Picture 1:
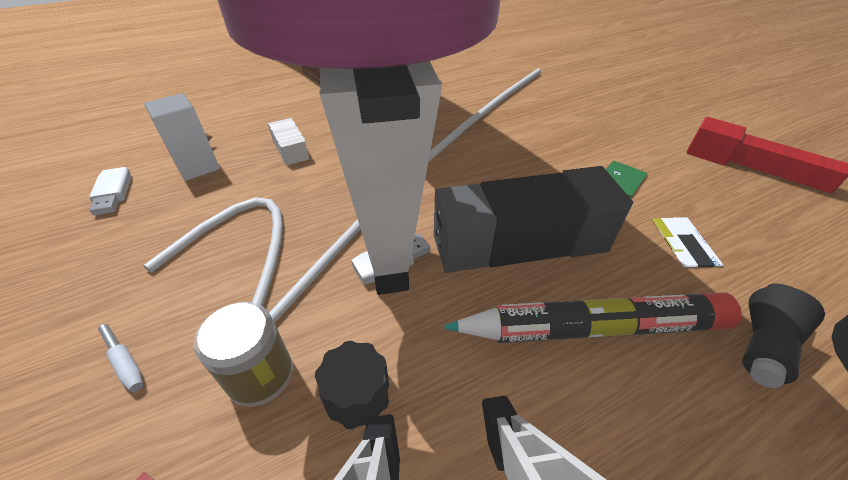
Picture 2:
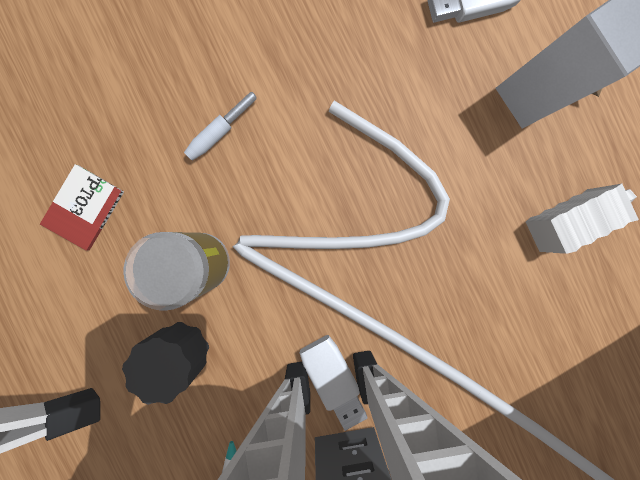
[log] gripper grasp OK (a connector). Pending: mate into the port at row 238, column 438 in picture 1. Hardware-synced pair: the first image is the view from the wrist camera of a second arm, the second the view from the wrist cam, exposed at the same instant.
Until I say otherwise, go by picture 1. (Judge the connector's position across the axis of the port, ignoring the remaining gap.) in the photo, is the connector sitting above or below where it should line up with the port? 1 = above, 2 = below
2
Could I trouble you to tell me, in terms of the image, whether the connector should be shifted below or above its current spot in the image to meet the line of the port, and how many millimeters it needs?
Above, 0.8 mm
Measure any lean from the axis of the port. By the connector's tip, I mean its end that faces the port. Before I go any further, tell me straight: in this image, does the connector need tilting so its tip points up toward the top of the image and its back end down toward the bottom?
No
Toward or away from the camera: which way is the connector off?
Away from the camera
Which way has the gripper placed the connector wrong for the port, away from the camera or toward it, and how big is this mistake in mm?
Away from the camera, 5.1 mm.
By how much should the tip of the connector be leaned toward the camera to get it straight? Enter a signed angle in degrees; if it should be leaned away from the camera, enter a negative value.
12.4°
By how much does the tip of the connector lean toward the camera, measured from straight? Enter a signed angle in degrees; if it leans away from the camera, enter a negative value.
-12.4°
